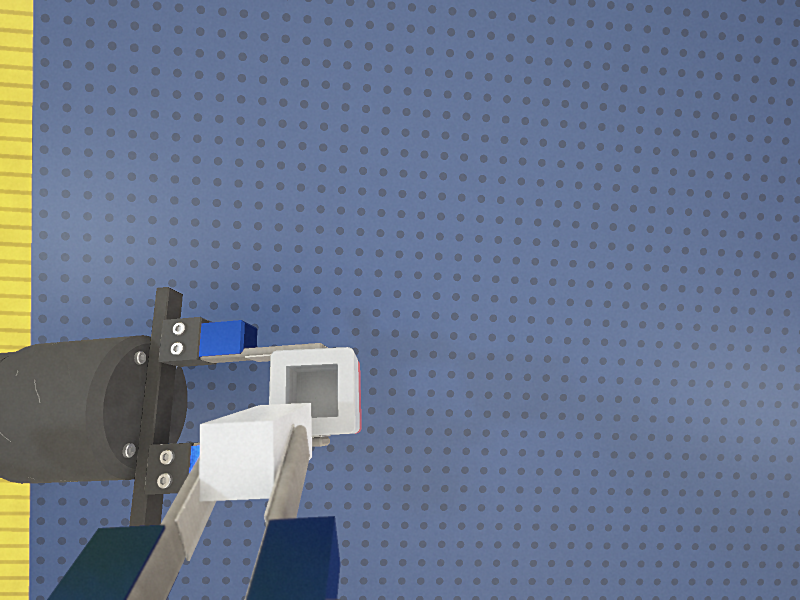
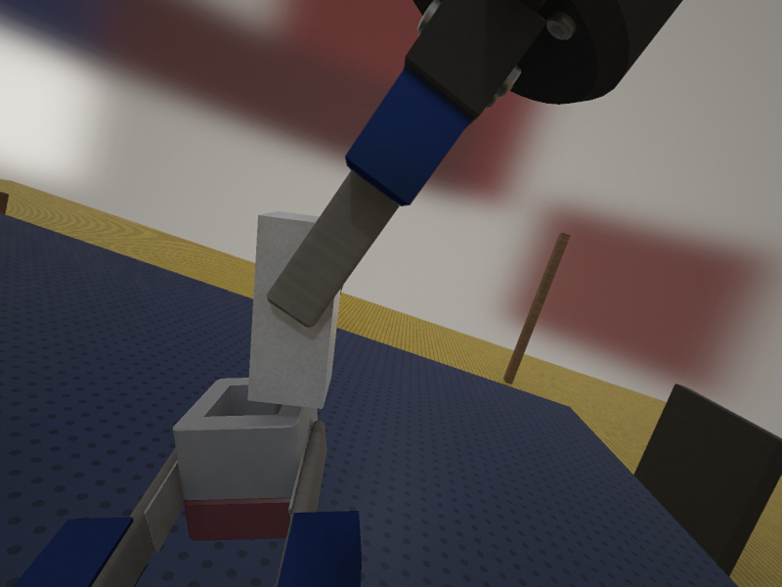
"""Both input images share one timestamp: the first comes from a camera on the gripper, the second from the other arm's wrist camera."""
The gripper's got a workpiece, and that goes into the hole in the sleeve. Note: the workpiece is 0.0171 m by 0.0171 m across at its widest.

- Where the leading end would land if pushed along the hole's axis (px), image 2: [294, 410]
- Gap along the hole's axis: 6 mm
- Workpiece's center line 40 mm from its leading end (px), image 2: [306, 225]
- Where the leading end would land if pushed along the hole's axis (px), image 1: [289, 430]
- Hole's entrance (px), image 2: [251, 398]
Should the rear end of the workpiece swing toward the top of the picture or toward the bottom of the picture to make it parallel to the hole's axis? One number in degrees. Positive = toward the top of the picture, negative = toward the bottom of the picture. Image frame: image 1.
9
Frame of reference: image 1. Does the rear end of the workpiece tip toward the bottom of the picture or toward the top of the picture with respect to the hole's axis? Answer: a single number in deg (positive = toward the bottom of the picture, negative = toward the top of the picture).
9
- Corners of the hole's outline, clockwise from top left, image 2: [229, 385], [292, 383], [277, 414], [203, 416]
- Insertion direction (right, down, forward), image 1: [0.01, 0.29, 0.96]
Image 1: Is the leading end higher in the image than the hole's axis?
No
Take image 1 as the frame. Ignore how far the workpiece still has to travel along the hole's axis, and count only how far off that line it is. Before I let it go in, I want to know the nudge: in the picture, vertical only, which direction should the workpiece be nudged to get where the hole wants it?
Up
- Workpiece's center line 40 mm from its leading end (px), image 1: [239, 459]
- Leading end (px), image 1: [285, 430]
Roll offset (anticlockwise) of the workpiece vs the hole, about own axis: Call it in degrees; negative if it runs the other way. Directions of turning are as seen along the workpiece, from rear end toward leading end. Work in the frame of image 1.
0
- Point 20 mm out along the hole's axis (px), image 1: [299, 385]
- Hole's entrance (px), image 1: [311, 390]
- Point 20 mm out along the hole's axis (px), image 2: [244, 327]
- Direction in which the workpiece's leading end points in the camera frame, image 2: [-0.13, 0.96, 0.24]
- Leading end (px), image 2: [292, 387]
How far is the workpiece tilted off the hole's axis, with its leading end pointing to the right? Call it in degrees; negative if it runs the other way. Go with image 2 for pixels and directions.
-8
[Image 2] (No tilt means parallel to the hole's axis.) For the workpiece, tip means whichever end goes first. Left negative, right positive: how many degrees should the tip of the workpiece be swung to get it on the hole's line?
8°
